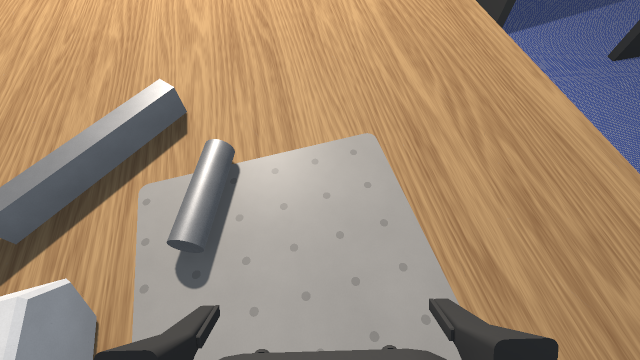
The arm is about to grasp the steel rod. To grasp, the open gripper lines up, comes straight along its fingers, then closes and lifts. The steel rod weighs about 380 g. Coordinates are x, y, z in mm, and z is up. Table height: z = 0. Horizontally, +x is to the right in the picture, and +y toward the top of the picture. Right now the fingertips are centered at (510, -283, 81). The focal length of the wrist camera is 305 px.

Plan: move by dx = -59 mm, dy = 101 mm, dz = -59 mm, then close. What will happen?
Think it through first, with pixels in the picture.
Open fingertips: (190, 185) and (307, 181)
Their height above the table: 22 mm
Way in: a finger hits the steel rod at (188, 189).
Answer: A finger hits the steel rod on the way in.
